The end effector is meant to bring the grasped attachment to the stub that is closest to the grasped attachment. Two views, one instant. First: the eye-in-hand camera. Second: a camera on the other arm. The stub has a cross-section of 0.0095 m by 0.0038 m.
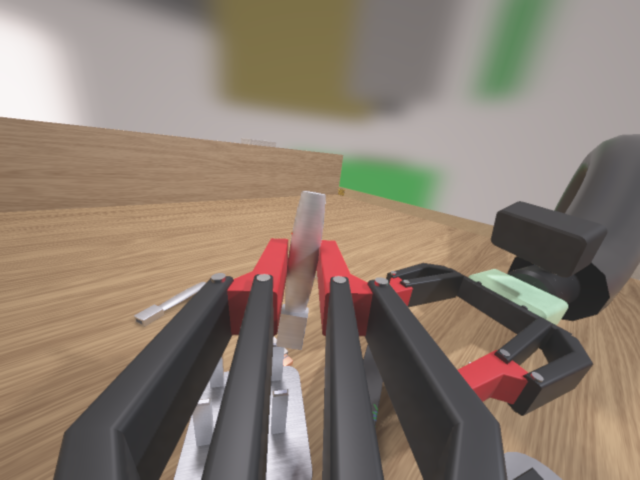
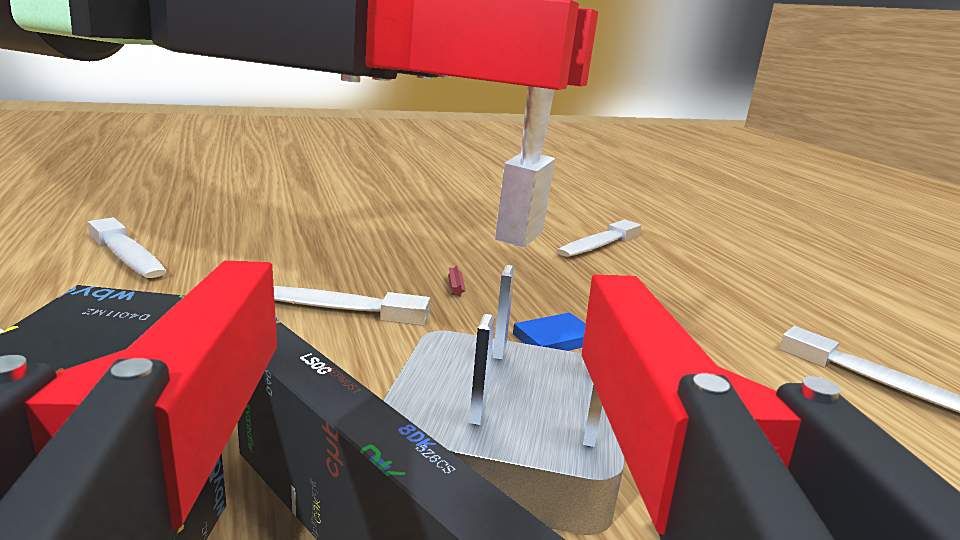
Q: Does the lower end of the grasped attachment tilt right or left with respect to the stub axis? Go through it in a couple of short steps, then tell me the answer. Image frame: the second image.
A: Lower end at (519, 235)
30 mm back along its center line: (534, 132)
If it were straight, that would be at (531, 130)
The difference has a component of 3.7 px right
At about 3.74 px/mm, that's 3.7 / 3.74 = 1.0 mm
Its top leans asin(1.0 / 30) = 2° that way, so its lower end points left
So: left

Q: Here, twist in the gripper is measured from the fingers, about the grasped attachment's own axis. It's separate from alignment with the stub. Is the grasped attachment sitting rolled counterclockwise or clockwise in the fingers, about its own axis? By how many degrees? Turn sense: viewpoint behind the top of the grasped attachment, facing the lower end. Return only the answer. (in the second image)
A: 4° clockwise

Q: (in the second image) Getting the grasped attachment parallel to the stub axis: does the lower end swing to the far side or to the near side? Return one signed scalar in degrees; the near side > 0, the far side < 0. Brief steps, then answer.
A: If it were straight, the grasped attachment would be seen about 71° from end-on
It's seen about 67° from end-on
Its top leans 71 - 67 = 4° to the near side, so its lower end points to the far side
So: +4

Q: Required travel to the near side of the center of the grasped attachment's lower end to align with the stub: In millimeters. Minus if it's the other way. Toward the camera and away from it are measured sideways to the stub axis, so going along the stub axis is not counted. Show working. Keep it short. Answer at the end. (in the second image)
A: The second image: lower end at (519, 235), stub at (486, 319)
The first image: lower end at (289, 342), stub at (280, 391)
Let g be the gap along the axis, d the offset away from the second image's camera, and s the offset to the right in the second image
s ≈ 7.1 mm
In the second image it looks 24.9 mm out along the axis: 0.89 g + 0.45 d - 0.01 s = 24.9
In the first image it looks 3.2 mm across the axis (right is positive): -0.97 d - 0.24 s = 3.2
Solving: g = 30.6 mm, d = -5.1 mm
So: -5.1

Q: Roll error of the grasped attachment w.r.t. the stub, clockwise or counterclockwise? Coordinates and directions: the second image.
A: clockwise

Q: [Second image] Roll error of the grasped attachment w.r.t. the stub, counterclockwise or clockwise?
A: clockwise
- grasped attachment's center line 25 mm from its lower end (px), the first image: (295, 306)
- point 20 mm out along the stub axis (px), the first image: (282, 367)
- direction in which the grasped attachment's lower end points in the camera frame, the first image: [-0.17, 0.94, 0.30]
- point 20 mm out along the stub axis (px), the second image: (492, 260)
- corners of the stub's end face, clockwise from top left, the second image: (486, 313), (491, 314), (487, 325), (481, 324)
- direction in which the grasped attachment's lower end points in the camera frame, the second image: [-0.11, 0.89, 0.45]
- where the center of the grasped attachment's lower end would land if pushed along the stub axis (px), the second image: (508, 329)
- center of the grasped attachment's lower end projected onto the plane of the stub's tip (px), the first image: (286, 379)
